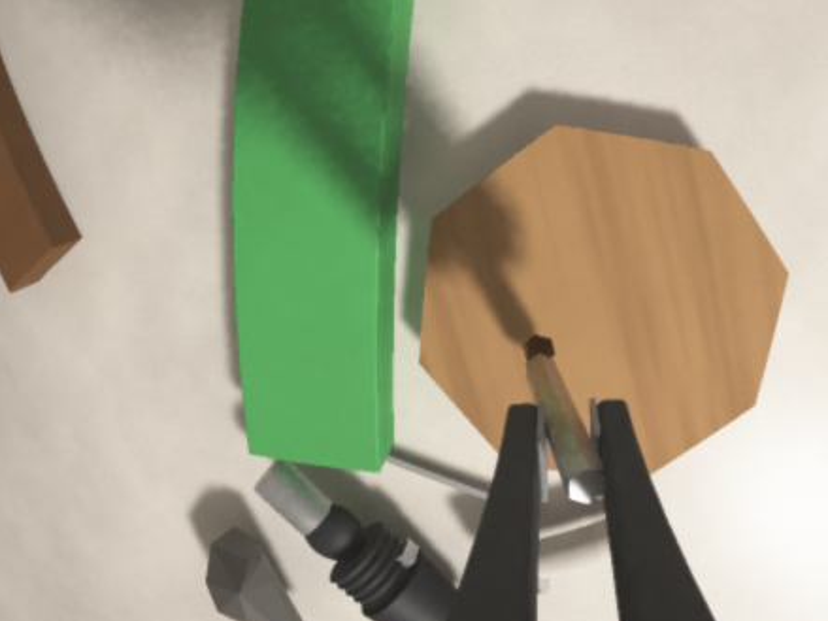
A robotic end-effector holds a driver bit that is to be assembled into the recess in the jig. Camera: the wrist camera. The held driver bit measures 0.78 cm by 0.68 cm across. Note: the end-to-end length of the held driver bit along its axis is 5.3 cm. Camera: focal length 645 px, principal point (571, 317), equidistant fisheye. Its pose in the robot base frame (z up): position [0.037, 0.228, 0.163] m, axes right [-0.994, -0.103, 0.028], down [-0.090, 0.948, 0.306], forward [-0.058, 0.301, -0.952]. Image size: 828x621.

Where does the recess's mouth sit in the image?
(538, 350)
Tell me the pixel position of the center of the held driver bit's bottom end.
(539, 368)
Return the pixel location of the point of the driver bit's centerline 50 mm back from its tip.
(583, 477)
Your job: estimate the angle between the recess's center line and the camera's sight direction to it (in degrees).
21 deg
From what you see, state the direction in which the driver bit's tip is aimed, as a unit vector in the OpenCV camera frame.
[-0.19, -0.29, 0.94]
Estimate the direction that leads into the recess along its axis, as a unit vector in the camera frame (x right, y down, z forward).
[-0.03, -0.31, 0.95]
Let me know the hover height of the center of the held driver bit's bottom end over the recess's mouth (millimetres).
7.9 mm
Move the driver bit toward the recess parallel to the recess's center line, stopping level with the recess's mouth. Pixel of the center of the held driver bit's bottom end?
(540, 356)
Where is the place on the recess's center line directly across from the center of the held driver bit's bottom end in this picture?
(538, 361)
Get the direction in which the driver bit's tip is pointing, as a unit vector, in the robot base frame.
[0.16, 0.02, -0.99]
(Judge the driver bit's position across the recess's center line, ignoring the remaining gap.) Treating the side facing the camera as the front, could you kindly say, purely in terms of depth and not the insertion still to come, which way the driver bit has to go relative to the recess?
Toward the front
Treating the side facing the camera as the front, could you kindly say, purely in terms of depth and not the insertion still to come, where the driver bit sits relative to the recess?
Behind it
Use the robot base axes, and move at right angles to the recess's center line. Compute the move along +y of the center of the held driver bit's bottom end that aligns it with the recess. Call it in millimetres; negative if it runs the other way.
-1.6
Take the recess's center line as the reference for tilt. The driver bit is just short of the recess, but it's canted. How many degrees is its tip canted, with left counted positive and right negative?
+9°
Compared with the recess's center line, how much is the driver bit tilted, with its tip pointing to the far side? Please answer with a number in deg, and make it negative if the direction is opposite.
+1
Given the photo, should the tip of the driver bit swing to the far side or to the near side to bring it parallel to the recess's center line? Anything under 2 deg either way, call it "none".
none
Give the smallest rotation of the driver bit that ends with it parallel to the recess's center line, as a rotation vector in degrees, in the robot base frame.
[-1, 9, 0]
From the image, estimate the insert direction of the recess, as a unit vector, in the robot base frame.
[0.00, 0.00, -1.00]
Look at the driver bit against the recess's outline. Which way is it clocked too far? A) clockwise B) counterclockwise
A
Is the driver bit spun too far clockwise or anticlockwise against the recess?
clockwise
